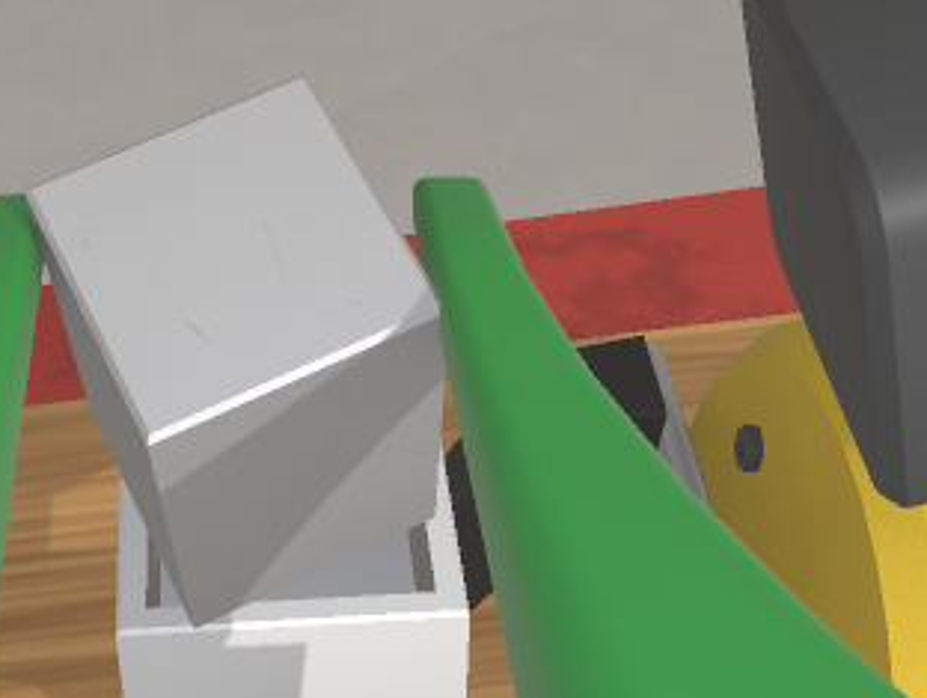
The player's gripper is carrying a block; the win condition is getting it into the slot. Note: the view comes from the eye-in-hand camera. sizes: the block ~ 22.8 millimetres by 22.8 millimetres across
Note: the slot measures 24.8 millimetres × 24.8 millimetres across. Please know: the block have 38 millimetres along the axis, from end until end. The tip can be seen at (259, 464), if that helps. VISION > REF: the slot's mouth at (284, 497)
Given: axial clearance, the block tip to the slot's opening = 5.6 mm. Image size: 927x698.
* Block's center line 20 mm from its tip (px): (245, 360)
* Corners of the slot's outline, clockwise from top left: (148, 412), (407, 398), (436, 591), (146, 608)
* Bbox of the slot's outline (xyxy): [146, 398, 436, 608]
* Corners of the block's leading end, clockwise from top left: (98, 415), (317, 318), (427, 516), (197, 623)
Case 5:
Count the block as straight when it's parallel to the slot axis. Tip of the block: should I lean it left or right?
Left.
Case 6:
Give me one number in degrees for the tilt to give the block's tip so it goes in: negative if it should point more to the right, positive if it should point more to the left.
+2°
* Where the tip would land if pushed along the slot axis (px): (262, 510)
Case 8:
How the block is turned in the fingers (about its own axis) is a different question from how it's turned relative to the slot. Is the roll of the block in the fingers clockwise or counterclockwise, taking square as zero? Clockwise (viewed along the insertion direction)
Counterclockwise
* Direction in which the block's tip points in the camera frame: [0.05, 0.50, 0.87]
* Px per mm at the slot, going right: 11.0
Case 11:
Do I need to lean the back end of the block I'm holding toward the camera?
No.
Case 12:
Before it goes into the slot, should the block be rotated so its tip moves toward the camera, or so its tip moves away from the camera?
It should be rotated so its tip moves toward the camera.
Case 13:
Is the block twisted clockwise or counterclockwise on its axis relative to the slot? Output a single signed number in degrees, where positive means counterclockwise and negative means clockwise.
+22
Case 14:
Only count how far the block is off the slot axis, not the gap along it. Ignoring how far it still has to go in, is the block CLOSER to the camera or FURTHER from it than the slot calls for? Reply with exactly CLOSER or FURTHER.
CLOSER
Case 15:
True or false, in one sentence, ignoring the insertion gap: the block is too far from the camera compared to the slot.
False, it is not too far from the camera.
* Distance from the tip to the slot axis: 2.5 mm
